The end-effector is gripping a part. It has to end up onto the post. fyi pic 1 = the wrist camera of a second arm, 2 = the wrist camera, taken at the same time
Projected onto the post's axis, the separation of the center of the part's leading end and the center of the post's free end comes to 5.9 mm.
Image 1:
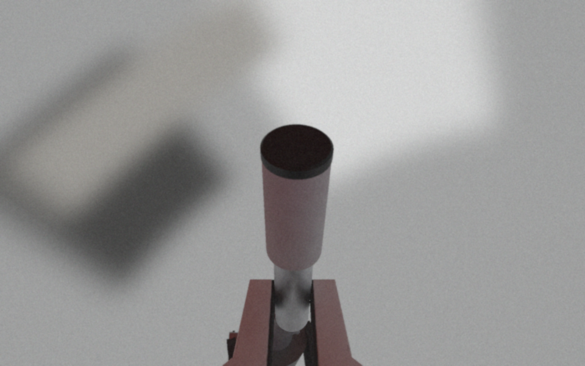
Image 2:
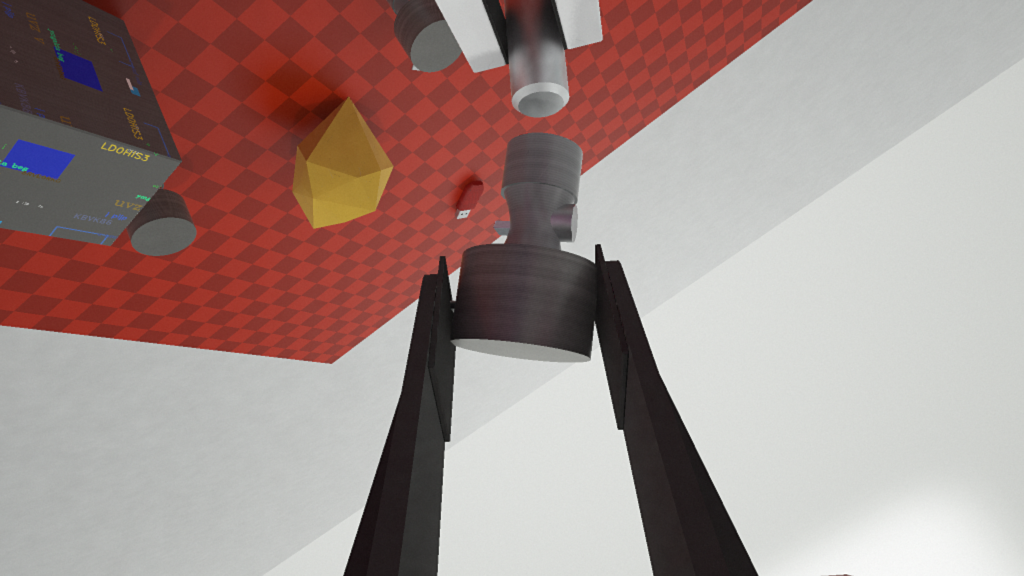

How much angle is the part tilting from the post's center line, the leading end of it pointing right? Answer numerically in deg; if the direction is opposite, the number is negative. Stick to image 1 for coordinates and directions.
12

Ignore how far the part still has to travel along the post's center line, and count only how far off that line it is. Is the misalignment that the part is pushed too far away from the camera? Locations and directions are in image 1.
Yes

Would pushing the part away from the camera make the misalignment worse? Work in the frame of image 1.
Yes

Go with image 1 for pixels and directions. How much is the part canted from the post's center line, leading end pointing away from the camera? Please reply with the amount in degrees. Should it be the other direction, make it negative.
0

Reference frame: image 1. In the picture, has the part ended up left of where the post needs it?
Yes
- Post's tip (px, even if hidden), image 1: (291, 317)
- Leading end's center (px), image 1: (287, 304)
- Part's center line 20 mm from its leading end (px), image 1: (278, 326)
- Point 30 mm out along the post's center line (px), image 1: (290, 351)
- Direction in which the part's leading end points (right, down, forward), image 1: [0.22, -0.69, -0.69]
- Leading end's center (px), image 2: (544, 150)
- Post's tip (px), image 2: (540, 104)
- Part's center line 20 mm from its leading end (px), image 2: (534, 234)
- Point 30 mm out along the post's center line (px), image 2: (552, 236)
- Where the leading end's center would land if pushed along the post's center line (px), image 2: (542, 126)
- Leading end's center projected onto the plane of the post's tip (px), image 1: (287, 296)
